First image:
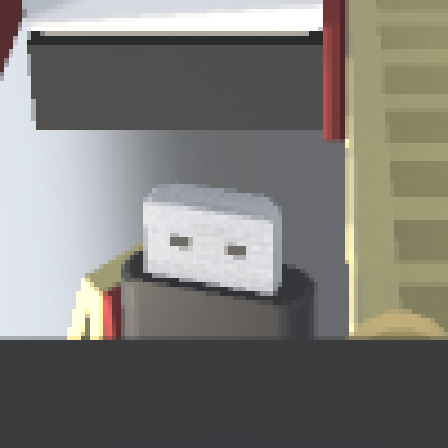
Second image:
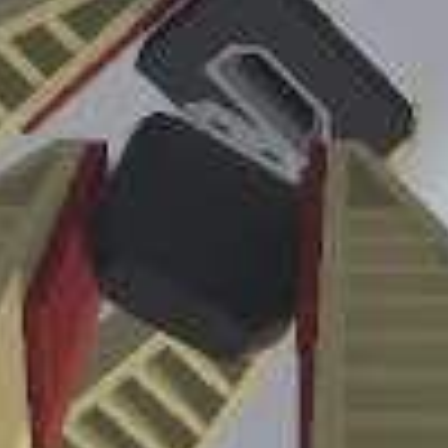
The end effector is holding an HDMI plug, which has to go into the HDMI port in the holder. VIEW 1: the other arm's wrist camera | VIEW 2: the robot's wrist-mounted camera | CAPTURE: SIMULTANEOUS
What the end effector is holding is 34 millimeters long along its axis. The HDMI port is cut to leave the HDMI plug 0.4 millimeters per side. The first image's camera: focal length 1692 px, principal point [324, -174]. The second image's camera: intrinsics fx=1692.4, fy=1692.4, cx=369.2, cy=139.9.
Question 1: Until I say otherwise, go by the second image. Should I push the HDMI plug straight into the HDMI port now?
No. Swing the HDMI plug's tail end 5° to the right and 6° toward the viewer, pivoting on its tip. Twist it 16° clockwise, as seen from its tail end. Shift the HDMI plug 3.0 mm to the right. Then guide it straight in.
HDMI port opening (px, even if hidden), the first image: [186, 74]
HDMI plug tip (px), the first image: [214, 199]
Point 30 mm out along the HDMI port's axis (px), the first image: [197, 300]
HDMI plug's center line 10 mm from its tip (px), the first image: [217, 281]
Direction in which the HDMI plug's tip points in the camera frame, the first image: [0.00, -0.94, -0.34]
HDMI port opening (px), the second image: [275, 100]
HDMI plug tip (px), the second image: [241, 139]
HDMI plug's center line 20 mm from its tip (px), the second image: [205, 232]
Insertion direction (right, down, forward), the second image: [-0.01, -0.35, 0.94]
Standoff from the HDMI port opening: 14.5 mm
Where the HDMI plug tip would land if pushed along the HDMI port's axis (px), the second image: [249, 93]
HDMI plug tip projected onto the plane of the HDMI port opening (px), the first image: [210, 84]
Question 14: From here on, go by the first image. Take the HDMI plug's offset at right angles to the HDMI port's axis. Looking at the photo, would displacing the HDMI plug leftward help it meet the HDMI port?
Yes
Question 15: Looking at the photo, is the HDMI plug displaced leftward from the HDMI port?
No
